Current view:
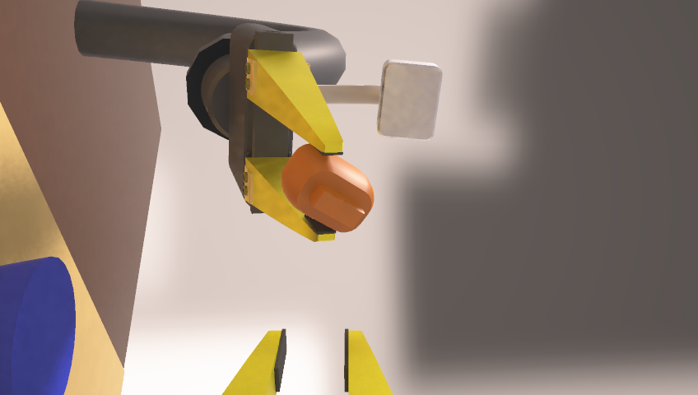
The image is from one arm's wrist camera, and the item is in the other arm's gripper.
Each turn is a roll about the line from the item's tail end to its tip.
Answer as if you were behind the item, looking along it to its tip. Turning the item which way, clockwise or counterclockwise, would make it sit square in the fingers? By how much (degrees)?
Clockwise, 31°
